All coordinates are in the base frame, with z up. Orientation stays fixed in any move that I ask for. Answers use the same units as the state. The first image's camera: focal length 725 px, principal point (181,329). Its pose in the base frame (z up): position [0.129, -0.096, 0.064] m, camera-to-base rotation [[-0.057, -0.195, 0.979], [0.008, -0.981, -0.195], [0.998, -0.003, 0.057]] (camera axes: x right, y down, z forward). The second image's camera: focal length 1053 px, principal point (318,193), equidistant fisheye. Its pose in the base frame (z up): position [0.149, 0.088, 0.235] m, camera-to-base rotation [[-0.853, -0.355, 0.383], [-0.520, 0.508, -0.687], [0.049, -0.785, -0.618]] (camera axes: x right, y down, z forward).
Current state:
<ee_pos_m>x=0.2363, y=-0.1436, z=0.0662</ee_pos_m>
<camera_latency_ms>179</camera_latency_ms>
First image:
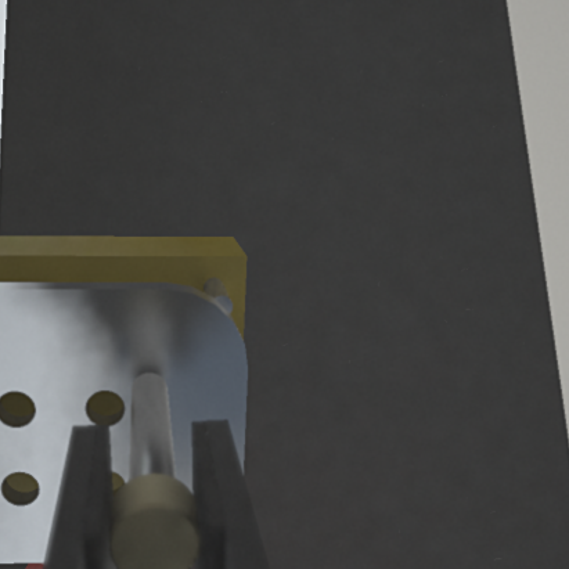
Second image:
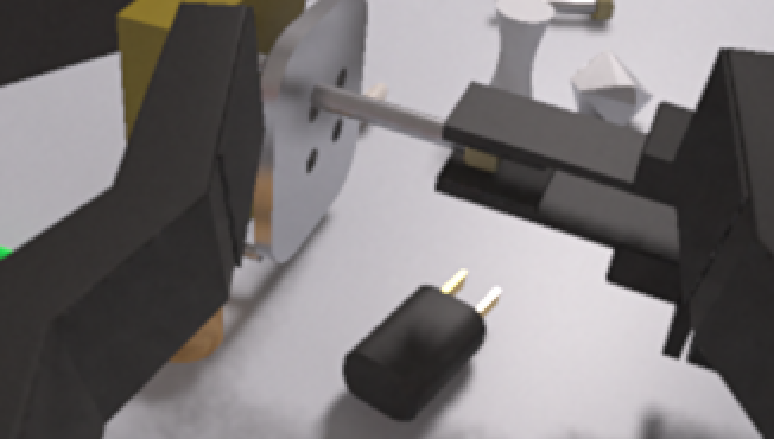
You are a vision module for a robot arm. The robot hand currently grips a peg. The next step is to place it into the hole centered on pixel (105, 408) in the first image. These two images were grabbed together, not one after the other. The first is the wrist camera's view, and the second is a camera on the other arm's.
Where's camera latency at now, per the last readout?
179 ms

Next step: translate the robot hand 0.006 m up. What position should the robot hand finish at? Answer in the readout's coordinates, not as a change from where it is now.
x=0.2363, y=-0.1436, z=0.0722
